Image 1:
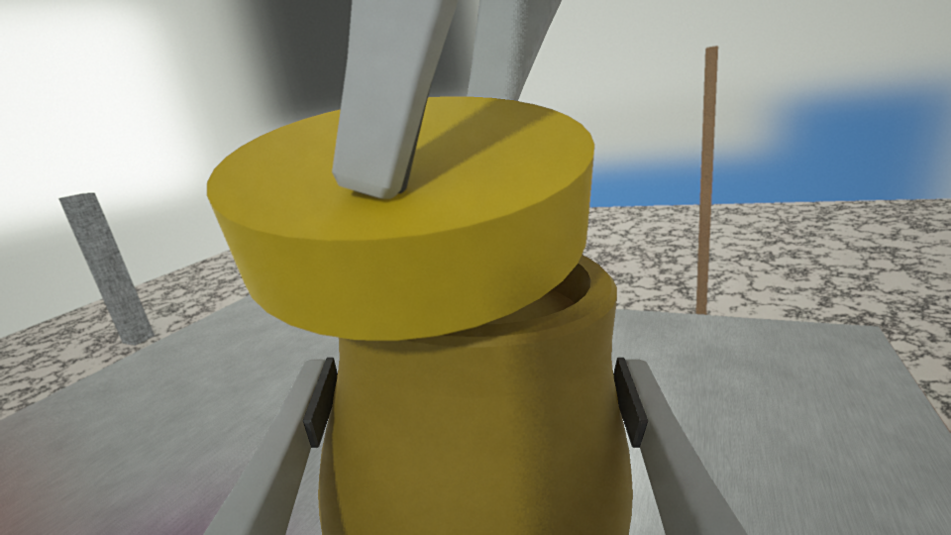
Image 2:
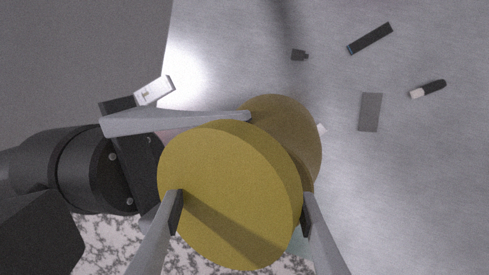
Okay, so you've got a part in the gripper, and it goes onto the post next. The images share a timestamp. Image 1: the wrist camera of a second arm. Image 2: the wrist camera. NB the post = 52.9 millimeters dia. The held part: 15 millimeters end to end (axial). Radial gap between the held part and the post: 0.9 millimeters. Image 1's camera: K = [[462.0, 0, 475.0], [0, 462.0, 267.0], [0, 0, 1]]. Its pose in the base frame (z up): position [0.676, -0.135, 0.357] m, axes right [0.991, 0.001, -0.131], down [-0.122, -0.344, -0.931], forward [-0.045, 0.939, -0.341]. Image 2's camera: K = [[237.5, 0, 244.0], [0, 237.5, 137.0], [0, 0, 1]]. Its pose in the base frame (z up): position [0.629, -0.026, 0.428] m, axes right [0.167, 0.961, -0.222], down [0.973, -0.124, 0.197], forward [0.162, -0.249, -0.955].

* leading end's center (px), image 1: (418, 227)
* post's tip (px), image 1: (475, 272)
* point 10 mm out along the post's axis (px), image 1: (475, 222)
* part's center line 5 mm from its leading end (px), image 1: (414, 201)
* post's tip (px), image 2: (255, 192)
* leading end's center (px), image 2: (234, 185)
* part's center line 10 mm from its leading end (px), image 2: (222, 197)
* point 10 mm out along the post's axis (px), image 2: (251, 204)
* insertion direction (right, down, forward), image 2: [0.20, -0.32, 0.92]
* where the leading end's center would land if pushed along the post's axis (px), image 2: (240, 173)
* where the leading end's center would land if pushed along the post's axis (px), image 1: (420, 283)

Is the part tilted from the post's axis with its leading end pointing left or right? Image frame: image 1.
right

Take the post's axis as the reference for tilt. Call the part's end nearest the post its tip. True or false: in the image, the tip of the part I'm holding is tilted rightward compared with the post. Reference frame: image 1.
True

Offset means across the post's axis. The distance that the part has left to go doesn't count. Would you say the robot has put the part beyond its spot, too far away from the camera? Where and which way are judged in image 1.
No

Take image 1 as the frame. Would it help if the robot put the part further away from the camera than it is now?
Yes

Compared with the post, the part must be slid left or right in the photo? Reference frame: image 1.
Right

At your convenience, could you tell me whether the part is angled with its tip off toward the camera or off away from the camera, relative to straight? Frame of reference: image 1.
Away

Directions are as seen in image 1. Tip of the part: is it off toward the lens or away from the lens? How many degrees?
Away from the lens, 14°
